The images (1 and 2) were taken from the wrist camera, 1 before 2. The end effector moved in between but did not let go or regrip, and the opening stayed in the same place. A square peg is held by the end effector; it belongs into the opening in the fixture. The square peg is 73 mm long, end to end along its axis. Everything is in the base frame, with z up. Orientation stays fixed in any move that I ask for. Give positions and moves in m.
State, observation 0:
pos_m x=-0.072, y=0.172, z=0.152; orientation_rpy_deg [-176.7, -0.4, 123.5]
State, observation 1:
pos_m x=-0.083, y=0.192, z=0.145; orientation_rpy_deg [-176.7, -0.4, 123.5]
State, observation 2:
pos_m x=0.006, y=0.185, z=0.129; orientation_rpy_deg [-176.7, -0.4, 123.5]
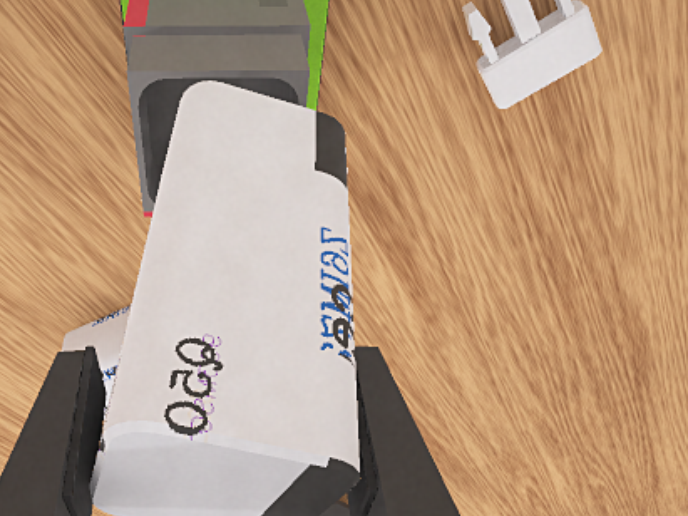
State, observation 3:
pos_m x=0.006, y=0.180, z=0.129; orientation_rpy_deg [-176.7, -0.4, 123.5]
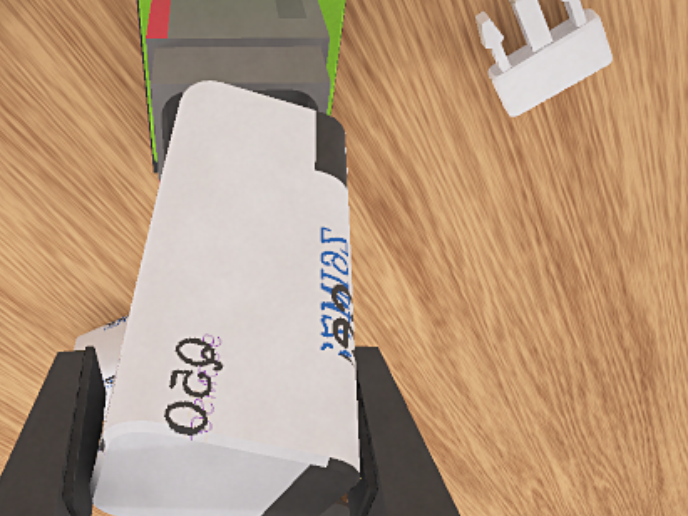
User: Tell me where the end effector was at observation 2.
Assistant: x=0.006, y=0.185, z=0.129
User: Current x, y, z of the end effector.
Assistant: x=0.006, y=0.180, z=0.129
